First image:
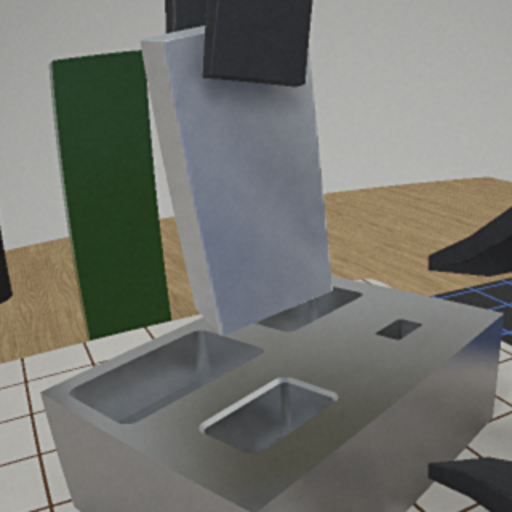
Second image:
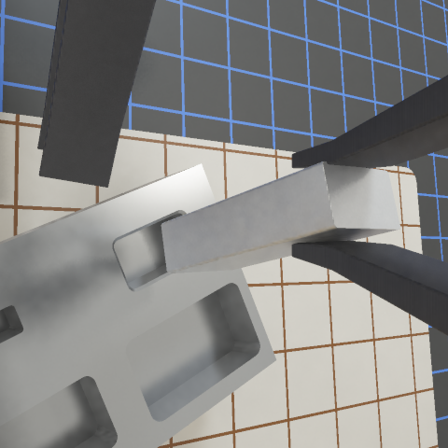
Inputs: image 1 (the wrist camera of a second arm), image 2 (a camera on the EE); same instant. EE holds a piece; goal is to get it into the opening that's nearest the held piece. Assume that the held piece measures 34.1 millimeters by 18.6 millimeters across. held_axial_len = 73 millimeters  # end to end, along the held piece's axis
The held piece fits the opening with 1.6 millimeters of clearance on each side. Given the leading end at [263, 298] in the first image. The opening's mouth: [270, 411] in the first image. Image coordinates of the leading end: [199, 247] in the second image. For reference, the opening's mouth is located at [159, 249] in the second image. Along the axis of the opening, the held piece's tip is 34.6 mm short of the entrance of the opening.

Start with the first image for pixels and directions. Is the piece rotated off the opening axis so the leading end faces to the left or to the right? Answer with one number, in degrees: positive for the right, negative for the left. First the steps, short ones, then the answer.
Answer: Leading end at [263, 298]
50 mm back along its center line: [235, 120]
If it were straight, that would be at [252, 113]
The difference has a component of 16.8 px to the left
At about 4.12 px/mm, that's 16.8 / 4.12 = 4.1 mm
Its rear end leans asin(4.1 / 50) = 5° that way, so its leading end points to the right
Final answer: 5
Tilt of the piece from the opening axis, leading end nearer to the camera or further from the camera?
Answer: Further
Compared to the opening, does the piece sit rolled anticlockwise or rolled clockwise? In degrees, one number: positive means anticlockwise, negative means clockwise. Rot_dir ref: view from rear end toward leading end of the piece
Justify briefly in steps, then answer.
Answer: Across its leading end, its midline runs from [207, 321] to [316, 277]
Matched to the opening, that would run from [220, 329] to [302, 271]
So it's rolled about 21° clockwise
Final answer: -21
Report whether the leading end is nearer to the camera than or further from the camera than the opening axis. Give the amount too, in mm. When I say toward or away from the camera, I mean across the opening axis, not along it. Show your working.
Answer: The first image: leading end at [263, 298], opening at [270, 411]
The second image: leading end at [199, 247], opening at [159, 249]
Let g be the gap along the axis, d the offset away from the first image's camera, and s the offset to the right in the first image
s ≈ 0.6 mm
In the first image it looks 30.7 mm out along the axis: 0.86 g + 0.51 d = 30.7
In the second image it looks 1.2 mm across the axis (down is positive): 0.87 d - 0.49 s = 1.2
Solving: g = 34.7 mm, d = 1.7 mm
Final answer: Further, 1.7 mm
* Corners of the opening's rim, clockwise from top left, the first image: [199, 427], [283, 377], [337, 395], [254, 453]
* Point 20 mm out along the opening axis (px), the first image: [265, 349]
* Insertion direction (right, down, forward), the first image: [0.02, 0.89, 0.45]
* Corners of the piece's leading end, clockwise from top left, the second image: [160, 222], [227, 224], [234, 269], [166, 273]
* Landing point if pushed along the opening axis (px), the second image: [156, 252]
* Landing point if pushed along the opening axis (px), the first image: [272, 408]
